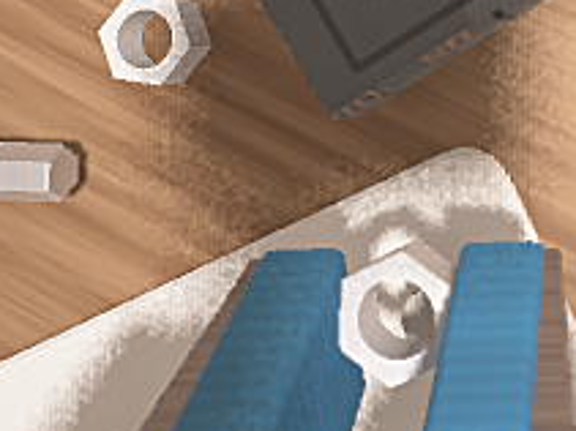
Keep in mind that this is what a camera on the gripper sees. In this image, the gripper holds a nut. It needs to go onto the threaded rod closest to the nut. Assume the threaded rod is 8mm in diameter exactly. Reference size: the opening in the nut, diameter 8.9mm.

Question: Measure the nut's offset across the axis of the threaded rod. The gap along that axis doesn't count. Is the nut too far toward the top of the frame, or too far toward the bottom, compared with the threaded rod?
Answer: Too far toward the top
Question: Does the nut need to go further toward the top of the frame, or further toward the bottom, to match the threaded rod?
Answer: Further toward the bottom
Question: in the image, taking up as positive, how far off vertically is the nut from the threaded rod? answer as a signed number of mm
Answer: +6.6 mm
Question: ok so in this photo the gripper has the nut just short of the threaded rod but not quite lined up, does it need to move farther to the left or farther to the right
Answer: farther to the left
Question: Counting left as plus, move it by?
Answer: 2.2 mm
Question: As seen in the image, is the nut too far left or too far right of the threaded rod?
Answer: Too far right
